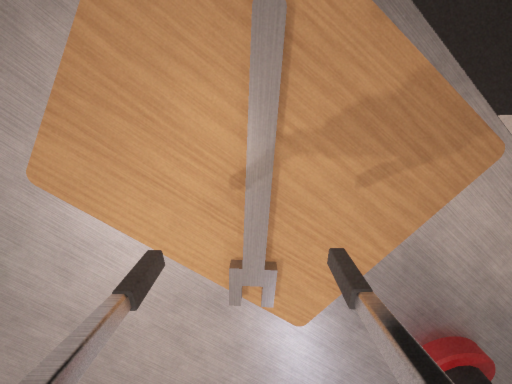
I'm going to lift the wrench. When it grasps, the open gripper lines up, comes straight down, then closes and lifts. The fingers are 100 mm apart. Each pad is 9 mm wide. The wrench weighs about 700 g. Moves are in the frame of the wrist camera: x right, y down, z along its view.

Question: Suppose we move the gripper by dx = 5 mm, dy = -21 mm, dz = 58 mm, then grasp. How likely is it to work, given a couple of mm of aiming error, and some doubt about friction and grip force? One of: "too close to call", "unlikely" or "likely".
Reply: too close to call

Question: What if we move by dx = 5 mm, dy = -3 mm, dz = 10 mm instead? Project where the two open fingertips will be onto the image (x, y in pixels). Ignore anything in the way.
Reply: (178, 247) and (329, 245)

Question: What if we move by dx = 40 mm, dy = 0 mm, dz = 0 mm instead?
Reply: (228, 257) and (392, 256)

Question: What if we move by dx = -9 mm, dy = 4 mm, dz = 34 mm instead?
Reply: (172, 248) and (299, 246)

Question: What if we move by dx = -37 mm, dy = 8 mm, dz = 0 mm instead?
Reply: (104, 270) and (266, 268)

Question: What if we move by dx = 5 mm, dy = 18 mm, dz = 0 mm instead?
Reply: (172, 286) and (336, 285)

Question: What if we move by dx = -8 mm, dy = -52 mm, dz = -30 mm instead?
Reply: (117, 166) and (335, 163)

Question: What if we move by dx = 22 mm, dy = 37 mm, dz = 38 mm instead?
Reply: (213, 287) and (338, 286)
